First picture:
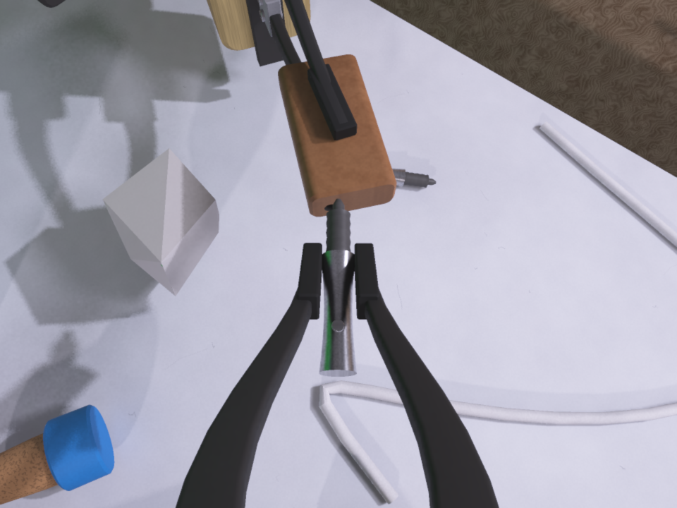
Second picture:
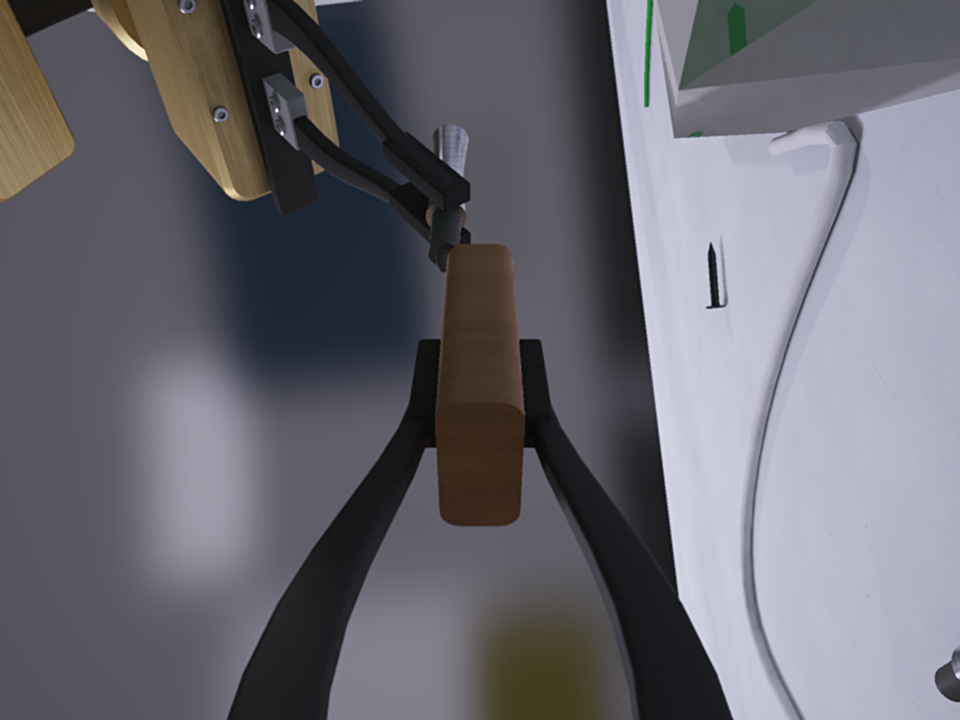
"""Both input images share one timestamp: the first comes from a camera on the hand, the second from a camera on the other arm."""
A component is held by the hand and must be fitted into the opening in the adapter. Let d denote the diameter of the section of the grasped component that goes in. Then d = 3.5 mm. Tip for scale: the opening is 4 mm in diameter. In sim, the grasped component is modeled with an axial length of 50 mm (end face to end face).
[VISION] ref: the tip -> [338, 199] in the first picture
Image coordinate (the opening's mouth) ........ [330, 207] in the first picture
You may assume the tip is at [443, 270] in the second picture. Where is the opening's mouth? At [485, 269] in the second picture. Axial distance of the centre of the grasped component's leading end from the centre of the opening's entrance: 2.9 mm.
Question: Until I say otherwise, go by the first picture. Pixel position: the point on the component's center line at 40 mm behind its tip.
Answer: [338, 335]
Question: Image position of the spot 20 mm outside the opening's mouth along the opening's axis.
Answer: [345, 266]
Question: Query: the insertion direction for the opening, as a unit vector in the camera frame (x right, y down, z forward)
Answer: [-0.23, -0.89, 0.39]
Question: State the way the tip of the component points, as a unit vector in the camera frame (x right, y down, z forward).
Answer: [0.00, -0.92, 0.40]
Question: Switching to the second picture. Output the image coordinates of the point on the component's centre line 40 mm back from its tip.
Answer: [449, 162]
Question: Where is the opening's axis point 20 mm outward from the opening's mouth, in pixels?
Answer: [484, 227]
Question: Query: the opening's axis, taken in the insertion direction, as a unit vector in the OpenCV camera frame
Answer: [0.00, 0.59, -0.80]
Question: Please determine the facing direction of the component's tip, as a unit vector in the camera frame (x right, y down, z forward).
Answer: [0.00, 0.76, -0.65]
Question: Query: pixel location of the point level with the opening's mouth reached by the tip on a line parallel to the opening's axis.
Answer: [442, 276]
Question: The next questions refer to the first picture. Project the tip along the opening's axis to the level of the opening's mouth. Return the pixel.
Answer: [336, 191]
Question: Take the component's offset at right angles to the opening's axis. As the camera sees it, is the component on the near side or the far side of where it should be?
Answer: the near side
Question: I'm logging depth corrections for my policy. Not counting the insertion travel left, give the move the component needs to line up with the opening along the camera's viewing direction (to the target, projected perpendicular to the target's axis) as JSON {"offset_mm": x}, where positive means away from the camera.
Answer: {"offset_mm": 9}
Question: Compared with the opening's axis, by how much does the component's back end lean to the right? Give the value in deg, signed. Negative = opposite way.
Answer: -13
